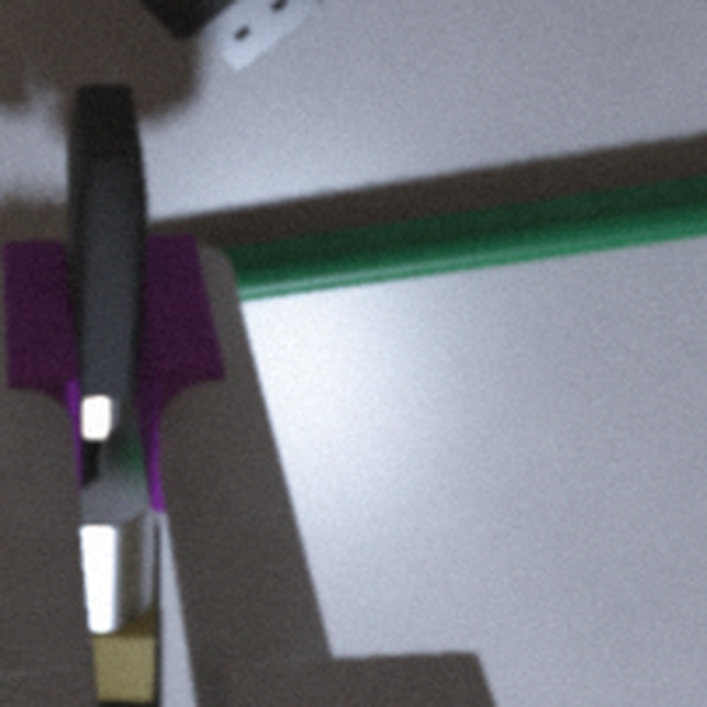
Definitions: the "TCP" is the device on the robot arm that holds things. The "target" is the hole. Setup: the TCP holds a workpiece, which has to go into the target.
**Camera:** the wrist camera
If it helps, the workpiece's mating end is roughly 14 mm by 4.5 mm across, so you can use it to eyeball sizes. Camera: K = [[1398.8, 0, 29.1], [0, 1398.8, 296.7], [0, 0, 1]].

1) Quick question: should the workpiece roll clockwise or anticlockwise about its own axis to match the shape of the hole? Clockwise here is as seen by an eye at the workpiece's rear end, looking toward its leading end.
Clockwise
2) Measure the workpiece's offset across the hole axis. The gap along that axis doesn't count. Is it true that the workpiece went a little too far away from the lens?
No
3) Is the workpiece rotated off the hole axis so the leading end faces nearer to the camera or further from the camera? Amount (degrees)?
2 deg further
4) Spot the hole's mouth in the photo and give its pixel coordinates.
(84, 453)
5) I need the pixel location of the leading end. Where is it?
(98, 400)
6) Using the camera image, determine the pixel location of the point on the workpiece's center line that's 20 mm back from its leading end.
(102, 287)
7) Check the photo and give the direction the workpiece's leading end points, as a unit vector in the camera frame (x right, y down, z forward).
[0.00, 0.77, 0.64]
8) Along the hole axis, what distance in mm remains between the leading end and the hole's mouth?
19.2 mm
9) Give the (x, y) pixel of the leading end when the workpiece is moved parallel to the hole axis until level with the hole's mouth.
(97, 498)
